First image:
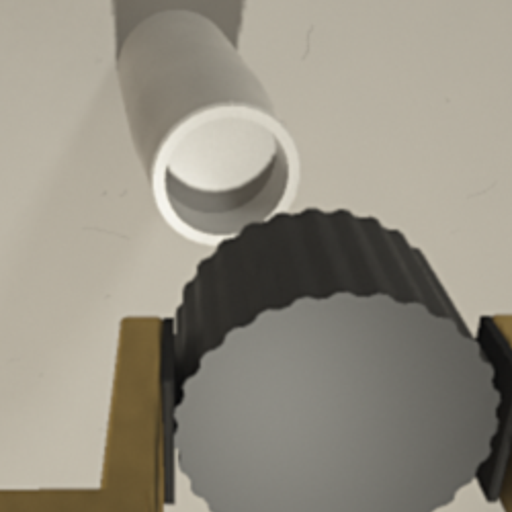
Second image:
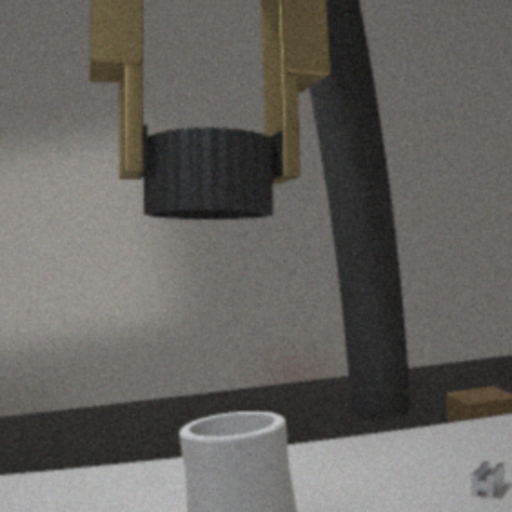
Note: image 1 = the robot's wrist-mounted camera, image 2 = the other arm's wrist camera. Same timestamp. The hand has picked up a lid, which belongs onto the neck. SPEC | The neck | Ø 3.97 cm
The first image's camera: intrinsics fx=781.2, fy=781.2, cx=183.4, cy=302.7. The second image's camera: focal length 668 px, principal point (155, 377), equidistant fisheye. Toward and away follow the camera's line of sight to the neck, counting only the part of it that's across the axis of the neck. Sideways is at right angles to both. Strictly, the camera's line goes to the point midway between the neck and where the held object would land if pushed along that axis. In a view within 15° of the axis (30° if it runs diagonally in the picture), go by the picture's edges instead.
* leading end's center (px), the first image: (307, 331)
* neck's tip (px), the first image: (227, 178)
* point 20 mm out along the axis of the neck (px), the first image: (242, 211)
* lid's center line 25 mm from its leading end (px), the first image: (332, 424)
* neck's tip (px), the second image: (232, 424)
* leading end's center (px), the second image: (208, 214)
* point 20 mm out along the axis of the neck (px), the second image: (225, 371)
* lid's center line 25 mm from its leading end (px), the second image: (208, 146)
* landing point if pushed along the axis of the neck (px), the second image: (235, 426)
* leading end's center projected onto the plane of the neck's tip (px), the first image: (226, 166)
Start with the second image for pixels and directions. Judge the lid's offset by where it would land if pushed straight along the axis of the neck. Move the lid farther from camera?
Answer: Yes
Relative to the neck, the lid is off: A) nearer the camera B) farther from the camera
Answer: A
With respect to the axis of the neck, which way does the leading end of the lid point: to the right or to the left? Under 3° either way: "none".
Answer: left
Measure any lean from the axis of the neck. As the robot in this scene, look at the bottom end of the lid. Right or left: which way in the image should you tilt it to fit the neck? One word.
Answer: right
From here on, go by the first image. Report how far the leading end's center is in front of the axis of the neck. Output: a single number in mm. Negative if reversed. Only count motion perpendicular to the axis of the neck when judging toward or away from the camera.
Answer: +3
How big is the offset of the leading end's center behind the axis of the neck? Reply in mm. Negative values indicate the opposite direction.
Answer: -3
